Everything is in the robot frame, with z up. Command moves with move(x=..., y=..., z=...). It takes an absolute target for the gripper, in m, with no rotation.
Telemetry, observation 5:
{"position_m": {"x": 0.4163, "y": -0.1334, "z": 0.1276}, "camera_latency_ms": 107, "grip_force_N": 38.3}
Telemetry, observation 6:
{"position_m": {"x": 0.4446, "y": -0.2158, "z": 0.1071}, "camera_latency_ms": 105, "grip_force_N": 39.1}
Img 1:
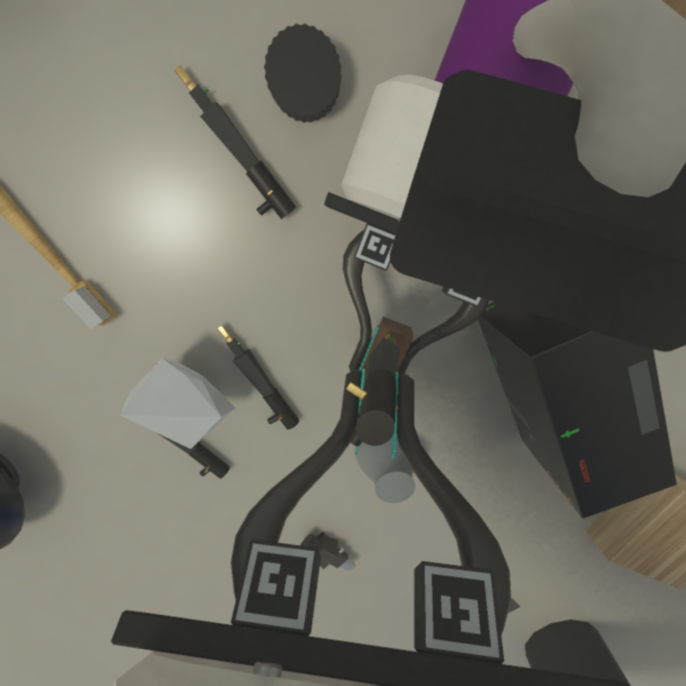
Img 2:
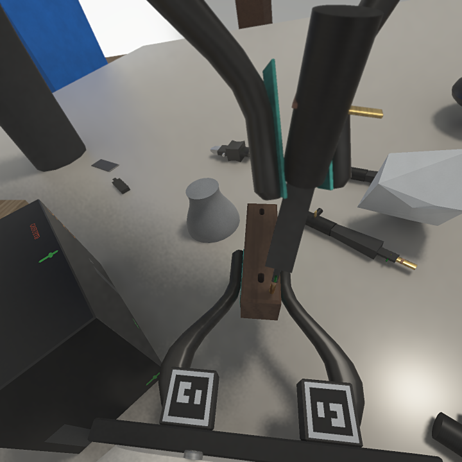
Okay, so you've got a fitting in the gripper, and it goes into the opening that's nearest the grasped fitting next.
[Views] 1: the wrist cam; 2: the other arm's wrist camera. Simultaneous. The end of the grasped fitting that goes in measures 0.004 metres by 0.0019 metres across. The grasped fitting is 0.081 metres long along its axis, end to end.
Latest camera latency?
105 ms

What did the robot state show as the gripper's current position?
{"x": 0.4446, "y": -0.2158, "z": 0.1071}

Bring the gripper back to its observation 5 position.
move(x=0.4163, y=-0.1334, z=0.1276)
